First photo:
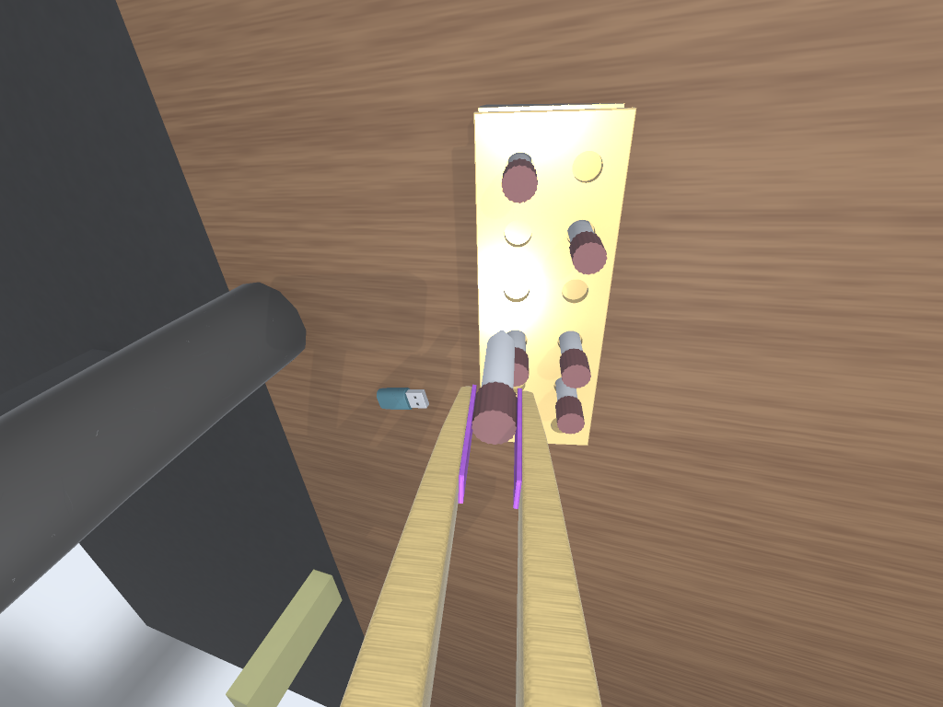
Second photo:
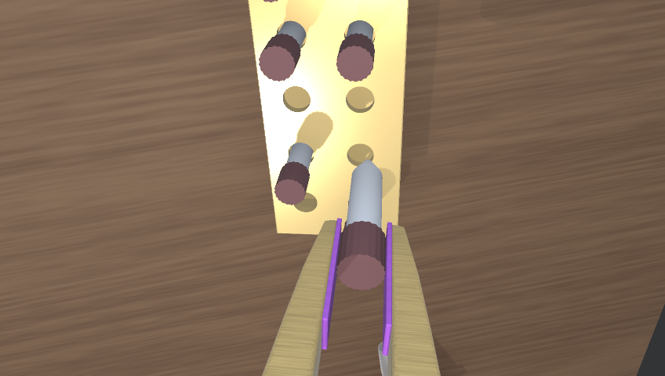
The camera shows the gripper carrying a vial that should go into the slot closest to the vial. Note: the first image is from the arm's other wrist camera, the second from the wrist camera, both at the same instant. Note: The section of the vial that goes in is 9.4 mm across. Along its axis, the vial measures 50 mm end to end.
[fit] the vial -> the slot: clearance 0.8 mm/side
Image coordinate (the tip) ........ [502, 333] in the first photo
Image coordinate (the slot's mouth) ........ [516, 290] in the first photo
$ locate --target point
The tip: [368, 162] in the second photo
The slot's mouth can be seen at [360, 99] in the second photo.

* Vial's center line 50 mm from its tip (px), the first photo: [493, 427]
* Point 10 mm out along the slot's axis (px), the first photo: [516, 300]
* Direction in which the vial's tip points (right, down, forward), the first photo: [0.10, -0.53, 0.84]
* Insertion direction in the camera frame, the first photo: [0.10, -0.53, 0.84]
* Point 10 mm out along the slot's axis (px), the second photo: [358, 111]
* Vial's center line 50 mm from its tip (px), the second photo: [360, 272]
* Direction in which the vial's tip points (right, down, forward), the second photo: [0.09, -0.56, 0.82]
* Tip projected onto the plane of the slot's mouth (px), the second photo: [372, 106]
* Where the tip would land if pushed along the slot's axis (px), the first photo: [505, 285]
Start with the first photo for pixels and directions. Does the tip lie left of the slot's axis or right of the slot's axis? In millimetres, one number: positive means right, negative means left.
-5
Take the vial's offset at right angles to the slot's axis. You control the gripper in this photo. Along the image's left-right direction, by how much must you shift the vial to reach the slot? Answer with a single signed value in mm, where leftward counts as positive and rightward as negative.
-5 mm
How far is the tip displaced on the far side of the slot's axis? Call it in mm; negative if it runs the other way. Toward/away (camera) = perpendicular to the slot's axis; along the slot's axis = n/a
-2
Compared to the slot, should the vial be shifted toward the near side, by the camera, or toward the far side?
Toward the far side, 2 mm.
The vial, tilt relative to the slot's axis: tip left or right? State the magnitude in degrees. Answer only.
0 degrees
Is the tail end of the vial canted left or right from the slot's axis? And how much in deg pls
0 degrees
